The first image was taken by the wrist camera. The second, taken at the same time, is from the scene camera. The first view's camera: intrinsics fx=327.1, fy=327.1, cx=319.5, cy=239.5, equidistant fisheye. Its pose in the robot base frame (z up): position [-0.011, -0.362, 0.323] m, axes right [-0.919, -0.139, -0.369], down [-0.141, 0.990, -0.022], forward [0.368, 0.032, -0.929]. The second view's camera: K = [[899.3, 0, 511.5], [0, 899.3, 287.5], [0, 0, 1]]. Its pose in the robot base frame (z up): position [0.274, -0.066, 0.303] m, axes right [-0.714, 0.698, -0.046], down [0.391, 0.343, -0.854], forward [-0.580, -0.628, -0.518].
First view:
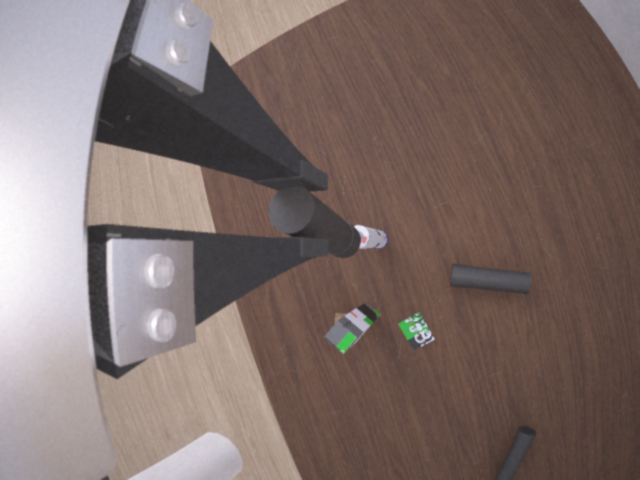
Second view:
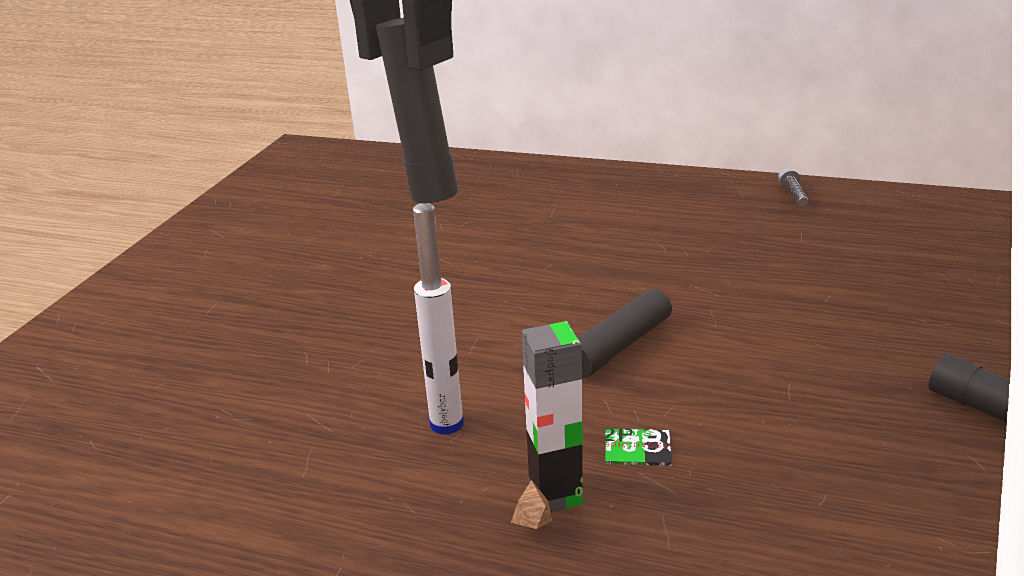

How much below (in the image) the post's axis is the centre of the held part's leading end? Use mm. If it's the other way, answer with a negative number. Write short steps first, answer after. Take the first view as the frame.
Leading end at (344, 241), post at (340, 234)
Gap along the axis ≈ 5.4 mm
Pushed straight on, it lands at (346, 241)
Its miss has a component of 5.9 px toward the bottom of the picture
Scale that way ≈ 1.59 px/mm
Offset = 5.9 / 1.59 = 3.7 mm
Final answer: 3.7

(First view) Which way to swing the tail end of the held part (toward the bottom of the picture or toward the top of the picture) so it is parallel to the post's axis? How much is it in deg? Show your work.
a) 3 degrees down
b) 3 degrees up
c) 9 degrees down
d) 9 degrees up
Leading end at (344, 241)
50 mm back along its center line: (314, 223)
If it were straight, that would be at (312, 239)
The difference has a component of 16.2 px toward the top of the picture
At about 2.13 px/mm, that's 16.2 / 2.13 = 7.6 mm
Its tail end leans asin(7.6 / 50) = 9° that way, so its leading end points toward the bottom of the picture
Final answer: c

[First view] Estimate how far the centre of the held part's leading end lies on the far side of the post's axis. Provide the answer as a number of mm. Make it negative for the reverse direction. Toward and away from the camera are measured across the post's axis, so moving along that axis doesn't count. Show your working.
The first view: leading end at (344, 241), post at (340, 234)
The second view: leading end at (435, 194), post at (423, 206)
Let g be the gap along the axis, d the offset away from the first view's camera, and s the offset downward in the first view
s ≈ 3.7 mm
In the first view it looks -2.5 mm out along the axis: 0.31 g + 0.95 d - 0.03 s = -2.5
In the second view it looks 4.8 mm out along the axis: 0.9 g - 0.28 d - 0.33 s = 4.8
Solving: g = 5.4 mm, d = -4.3 mm
Final answer: -4.3
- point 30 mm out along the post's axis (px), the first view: (323, 232)
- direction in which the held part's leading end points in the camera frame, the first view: [0.35, 0.17, 0.92]
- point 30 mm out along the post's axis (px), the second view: (416, 144)
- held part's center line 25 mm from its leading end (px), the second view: (424, 140)
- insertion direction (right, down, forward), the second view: [0.05, 0.85, 0.52]
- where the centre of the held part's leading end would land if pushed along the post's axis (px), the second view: (436, 205)

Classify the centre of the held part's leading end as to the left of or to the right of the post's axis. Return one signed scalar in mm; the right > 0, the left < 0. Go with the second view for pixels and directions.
5.7

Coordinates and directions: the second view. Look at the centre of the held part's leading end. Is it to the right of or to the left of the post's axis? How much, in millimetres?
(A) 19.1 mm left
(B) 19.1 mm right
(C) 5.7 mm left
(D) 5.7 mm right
D

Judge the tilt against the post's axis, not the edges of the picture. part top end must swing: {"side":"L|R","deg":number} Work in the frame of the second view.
{"side":"R","deg":6}

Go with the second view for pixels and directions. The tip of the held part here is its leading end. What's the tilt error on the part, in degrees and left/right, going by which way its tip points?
6° right
